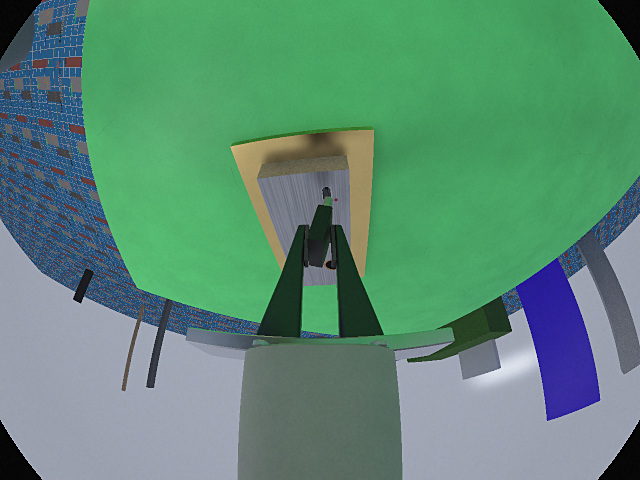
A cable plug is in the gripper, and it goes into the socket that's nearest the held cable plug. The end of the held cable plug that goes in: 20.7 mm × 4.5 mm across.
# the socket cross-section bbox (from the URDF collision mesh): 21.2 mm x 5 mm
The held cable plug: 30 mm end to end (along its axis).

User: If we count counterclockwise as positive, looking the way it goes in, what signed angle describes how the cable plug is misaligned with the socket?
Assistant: -6°
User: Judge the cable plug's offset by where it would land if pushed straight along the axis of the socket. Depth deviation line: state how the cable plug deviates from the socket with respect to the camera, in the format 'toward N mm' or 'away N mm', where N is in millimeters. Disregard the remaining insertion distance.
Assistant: toward 7.1 mm
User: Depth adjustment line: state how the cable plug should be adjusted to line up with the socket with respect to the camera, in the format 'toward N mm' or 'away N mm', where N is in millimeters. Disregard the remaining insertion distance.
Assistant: away 7.1 mm
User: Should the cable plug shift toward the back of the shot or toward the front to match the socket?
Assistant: Toward the back
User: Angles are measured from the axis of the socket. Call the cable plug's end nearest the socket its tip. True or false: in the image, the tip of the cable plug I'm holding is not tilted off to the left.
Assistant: True
